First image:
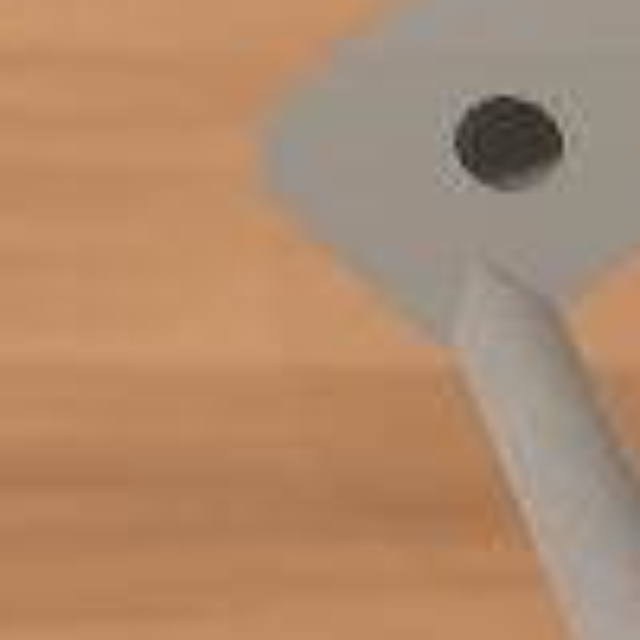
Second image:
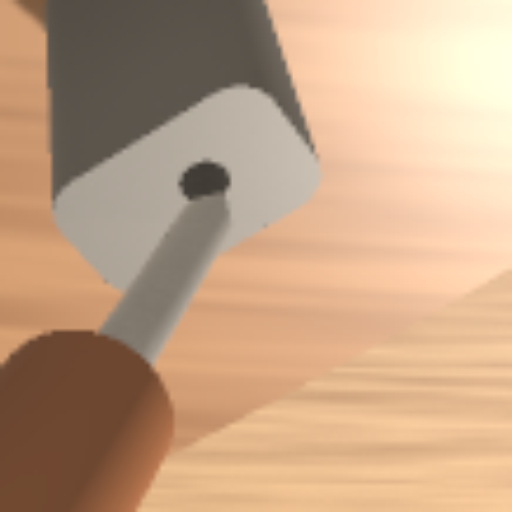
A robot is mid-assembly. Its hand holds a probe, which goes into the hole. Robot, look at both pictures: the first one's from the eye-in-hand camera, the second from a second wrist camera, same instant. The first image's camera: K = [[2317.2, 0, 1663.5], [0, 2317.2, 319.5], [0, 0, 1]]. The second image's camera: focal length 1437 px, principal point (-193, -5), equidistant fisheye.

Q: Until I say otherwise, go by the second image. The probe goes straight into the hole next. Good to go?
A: No. Tilt the probe's back end 15° to the right and 19° further from the camera, pivoting on its tip. Move the probe 1.3 mm to the left and 3.5 mm further from the camera. Then slide it straight in.
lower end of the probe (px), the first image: (480, 263)
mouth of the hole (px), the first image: (509, 144)
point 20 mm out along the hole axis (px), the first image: (410, 263)
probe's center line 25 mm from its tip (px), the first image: (612, 562)
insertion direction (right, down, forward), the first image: [-0.25, -0.31, 0.92]
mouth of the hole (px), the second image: (204, 182)
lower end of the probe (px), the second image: (221, 195)
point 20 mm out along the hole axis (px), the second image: (229, 317)
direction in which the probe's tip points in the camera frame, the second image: [0.46, -0.20, 0.87]
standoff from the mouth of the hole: 7.6 mm
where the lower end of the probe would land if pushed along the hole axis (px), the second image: (211, 149)
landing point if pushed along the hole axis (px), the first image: (513, 219)
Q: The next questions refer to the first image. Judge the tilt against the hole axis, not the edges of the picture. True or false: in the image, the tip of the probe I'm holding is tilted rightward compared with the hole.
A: False
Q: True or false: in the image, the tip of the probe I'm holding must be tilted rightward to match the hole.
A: True
